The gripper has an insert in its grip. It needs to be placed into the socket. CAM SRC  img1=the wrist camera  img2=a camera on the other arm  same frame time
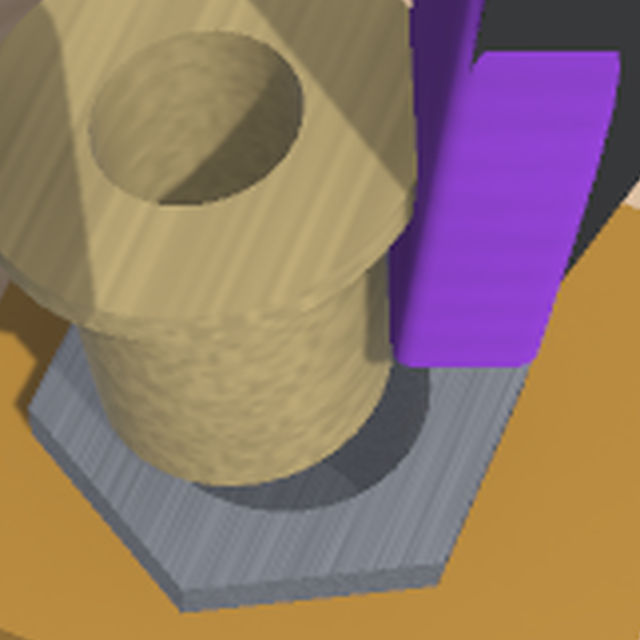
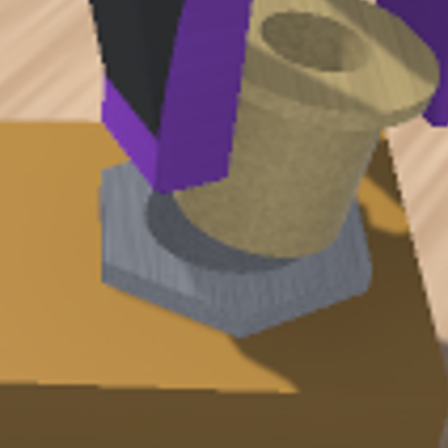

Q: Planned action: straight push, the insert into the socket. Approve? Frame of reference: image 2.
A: Not yet. Tilt the insert's back end 9° to the left and 4° nearer to the camera, pivoting on its lower end. Shift the insert 2.4 mm to the left and 0.9 mm nearer to the camera. Then push it straight in.
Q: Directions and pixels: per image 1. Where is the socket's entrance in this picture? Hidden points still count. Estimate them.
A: [282, 380]
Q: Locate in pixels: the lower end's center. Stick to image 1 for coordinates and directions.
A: [242, 357]
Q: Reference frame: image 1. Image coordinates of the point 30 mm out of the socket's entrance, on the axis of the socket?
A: [323, 12]
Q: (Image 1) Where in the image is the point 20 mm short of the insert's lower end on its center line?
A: [195, 120]
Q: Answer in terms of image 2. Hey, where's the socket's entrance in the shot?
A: [231, 217]
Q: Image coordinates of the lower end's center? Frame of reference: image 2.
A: [256, 202]
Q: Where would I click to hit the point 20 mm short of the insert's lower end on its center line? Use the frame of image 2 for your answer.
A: [314, 43]
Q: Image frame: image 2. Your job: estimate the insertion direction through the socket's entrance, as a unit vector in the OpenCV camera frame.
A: [0.03, 0.74, 0.67]
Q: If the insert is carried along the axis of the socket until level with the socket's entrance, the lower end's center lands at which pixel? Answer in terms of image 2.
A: [254, 215]
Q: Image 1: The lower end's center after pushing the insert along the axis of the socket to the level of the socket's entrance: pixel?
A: [241, 373]
